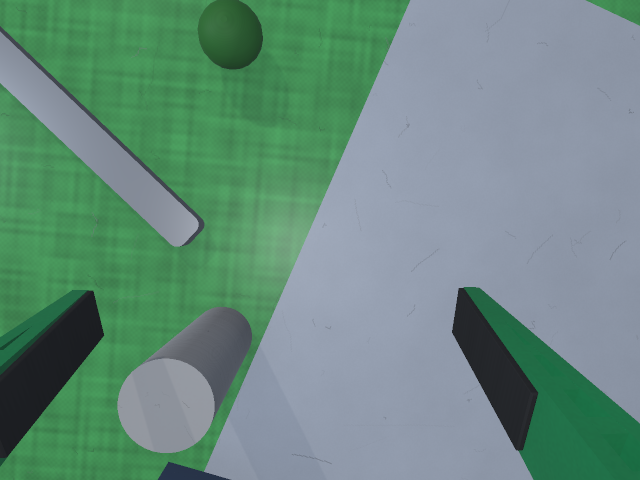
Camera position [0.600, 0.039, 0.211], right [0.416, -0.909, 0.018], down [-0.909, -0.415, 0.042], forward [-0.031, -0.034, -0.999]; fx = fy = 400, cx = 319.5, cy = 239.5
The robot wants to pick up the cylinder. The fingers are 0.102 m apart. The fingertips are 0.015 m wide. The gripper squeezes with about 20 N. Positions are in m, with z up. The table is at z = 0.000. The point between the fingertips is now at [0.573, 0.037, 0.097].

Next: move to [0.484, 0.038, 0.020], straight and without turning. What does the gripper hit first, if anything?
Nothing

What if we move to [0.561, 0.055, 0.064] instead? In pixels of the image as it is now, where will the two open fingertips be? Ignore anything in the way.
[89, 301] and [367, 299]

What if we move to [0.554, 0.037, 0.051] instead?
[141, 330] and [394, 328]

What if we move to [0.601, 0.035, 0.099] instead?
[140, 227] and [504, 225]
